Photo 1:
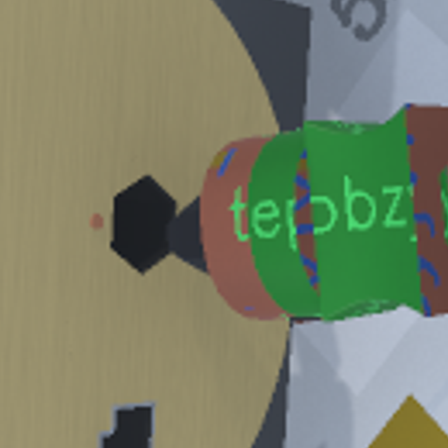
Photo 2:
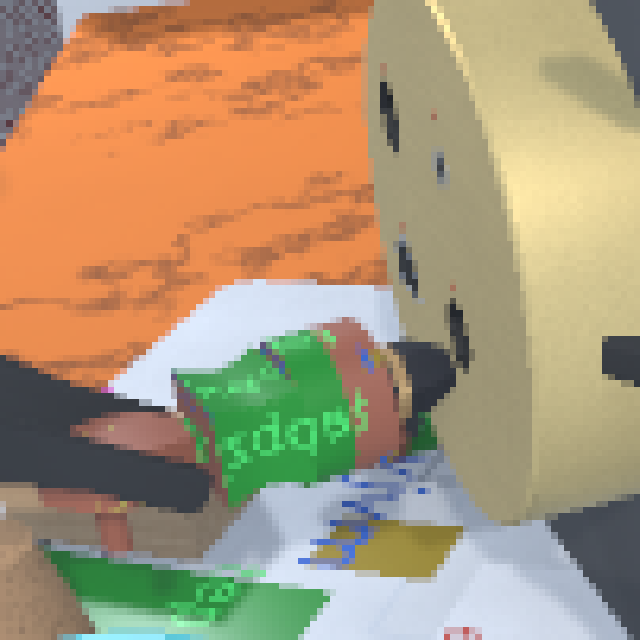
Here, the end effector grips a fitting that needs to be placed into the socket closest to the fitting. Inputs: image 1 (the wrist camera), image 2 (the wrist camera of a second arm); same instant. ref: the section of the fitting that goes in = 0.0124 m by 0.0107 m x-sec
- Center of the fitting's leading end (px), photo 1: (183, 236)
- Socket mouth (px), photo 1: (144, 224)
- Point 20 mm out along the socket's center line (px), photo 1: (259, 232)
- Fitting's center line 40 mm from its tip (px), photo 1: (433, 210)
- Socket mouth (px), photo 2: (458, 336)
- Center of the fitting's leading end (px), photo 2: (447, 365)
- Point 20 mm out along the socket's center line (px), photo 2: (337, 362)
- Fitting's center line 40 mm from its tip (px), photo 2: (213, 434)
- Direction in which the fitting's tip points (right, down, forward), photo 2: [0.89, -0.22, 0.39]
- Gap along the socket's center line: 2.0 mm
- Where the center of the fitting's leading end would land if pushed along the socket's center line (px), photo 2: (459, 362)
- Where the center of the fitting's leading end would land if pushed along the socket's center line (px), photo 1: (172, 236)

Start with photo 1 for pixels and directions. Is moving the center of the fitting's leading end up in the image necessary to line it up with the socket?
Yes

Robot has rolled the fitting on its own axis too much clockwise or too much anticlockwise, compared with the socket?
anticlockwise

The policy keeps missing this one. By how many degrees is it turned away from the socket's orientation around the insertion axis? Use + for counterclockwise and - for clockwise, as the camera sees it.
5°

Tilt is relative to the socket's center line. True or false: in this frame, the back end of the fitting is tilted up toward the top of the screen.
True

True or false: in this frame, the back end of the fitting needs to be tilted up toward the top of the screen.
False

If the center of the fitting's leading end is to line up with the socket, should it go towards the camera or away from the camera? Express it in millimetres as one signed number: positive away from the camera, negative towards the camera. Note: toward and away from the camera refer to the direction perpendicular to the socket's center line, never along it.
-5.4

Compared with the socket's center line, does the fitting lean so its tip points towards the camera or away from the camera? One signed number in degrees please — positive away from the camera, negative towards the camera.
-1
